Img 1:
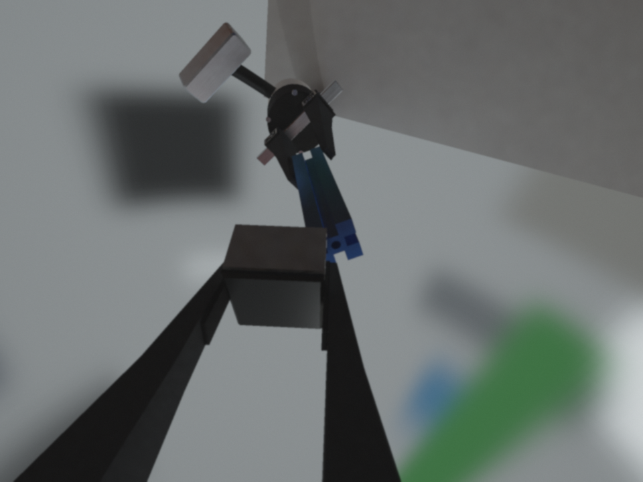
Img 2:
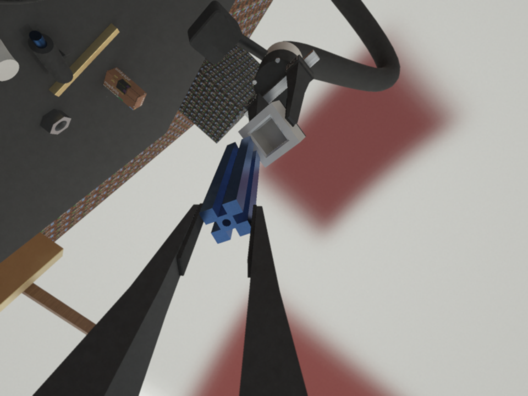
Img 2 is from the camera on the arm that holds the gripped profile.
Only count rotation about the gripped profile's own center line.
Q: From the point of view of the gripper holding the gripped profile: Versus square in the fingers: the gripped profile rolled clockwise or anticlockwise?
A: Anticlockwise
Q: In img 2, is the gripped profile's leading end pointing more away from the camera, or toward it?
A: Away
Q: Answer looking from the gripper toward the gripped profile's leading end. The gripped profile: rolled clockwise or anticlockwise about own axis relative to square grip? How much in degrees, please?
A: 23.6 degrees anticlockwise
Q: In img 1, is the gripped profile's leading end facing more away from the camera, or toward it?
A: Toward
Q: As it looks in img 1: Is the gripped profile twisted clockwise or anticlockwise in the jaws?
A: Clockwise
